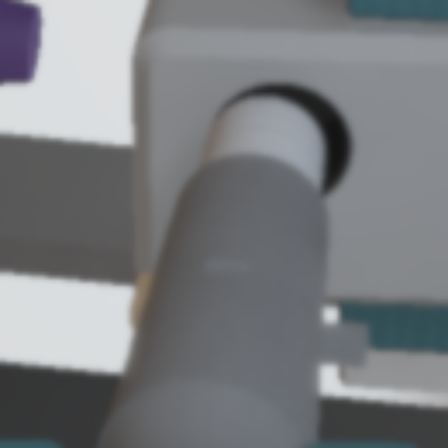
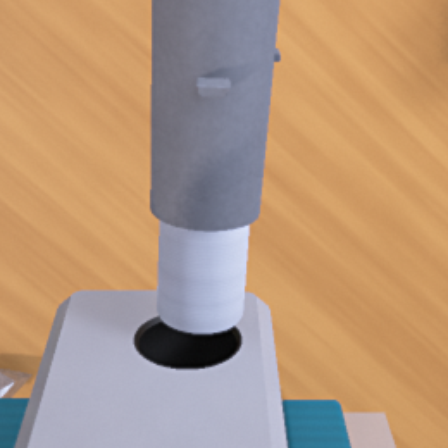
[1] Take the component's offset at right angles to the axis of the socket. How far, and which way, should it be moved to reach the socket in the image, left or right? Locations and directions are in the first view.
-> 1.3 mm right
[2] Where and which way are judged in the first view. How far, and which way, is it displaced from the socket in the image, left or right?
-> 1.3 mm left
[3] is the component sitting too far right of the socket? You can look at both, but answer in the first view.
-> no
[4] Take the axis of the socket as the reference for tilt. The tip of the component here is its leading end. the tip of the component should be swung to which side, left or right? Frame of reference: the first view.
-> left
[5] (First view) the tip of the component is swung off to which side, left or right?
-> right
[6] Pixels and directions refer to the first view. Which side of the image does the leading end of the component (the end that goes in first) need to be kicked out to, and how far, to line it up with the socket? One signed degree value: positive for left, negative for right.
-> 2°
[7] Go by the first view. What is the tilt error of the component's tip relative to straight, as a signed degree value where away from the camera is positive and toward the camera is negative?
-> +2°
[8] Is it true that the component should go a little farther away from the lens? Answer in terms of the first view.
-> Yes
